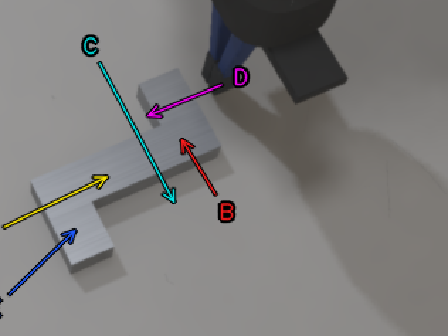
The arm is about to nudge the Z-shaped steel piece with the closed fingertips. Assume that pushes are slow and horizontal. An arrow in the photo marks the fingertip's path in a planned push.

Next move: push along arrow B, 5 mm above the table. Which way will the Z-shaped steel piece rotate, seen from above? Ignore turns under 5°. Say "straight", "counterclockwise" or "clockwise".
counterclockwise
